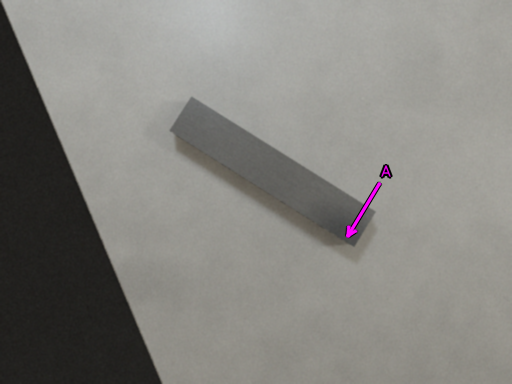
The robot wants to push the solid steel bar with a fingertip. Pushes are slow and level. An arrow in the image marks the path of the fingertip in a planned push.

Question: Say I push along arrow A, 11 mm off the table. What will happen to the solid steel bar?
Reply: It slides, and turns clockwise by about 15° (seen from above).
